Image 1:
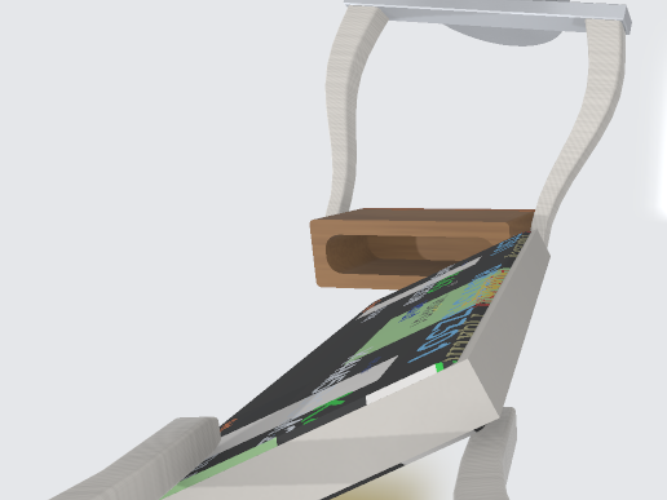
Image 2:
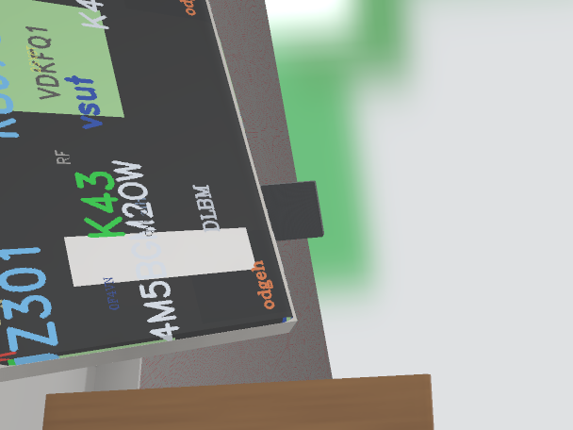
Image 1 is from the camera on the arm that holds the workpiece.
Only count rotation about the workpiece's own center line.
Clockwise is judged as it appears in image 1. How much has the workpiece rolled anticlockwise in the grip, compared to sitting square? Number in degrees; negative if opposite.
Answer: 24

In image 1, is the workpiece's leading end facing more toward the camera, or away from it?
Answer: Away

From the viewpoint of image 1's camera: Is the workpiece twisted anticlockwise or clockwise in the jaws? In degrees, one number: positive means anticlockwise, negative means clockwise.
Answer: 24
